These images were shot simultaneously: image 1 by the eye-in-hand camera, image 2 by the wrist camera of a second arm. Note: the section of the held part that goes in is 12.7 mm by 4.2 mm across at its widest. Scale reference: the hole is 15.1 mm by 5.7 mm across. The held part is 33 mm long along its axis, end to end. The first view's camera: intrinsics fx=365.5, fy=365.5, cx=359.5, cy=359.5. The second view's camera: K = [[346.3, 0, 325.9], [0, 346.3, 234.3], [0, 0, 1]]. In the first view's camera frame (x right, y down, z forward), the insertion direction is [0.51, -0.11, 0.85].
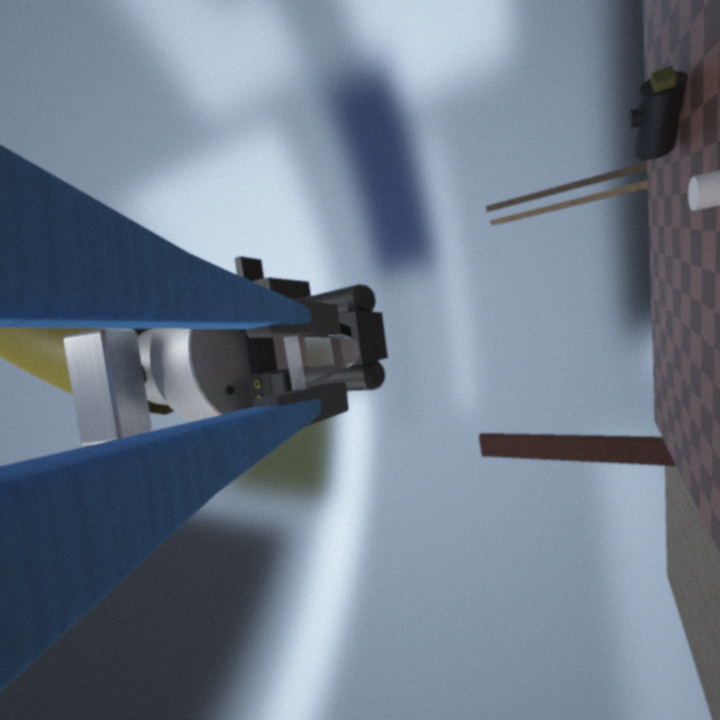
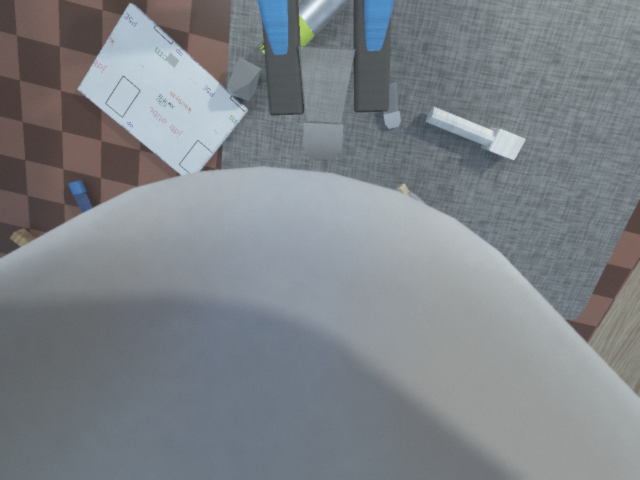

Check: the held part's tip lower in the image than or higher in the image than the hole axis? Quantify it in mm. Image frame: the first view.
4 mm lower
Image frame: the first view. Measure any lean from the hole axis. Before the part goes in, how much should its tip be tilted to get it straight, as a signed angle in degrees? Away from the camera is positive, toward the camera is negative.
+3°
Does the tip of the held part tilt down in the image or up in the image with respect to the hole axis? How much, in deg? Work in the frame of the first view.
3° up
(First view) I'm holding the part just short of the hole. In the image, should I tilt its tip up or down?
Down
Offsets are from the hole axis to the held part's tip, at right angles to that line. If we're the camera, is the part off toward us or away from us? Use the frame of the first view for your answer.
toward us
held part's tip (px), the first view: [355, 348]
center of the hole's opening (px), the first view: [346, 339]
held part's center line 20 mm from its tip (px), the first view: [322, 356]
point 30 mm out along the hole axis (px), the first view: [297, 345]
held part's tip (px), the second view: [322, 158]
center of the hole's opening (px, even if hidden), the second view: [308, 180]
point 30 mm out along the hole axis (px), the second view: [307, 79]
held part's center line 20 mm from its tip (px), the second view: [324, 94]
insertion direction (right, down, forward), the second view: [-0.01, 0.92, 0.38]
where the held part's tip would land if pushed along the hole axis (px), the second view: [321, 175]
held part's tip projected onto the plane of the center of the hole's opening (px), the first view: [363, 347]
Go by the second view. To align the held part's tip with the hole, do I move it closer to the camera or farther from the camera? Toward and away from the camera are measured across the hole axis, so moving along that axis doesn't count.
closer
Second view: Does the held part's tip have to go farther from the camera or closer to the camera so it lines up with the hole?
closer
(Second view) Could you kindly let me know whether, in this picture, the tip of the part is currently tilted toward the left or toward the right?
The tip is tilted toward the left.
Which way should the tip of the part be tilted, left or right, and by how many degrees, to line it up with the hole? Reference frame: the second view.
Right, 2 degrees
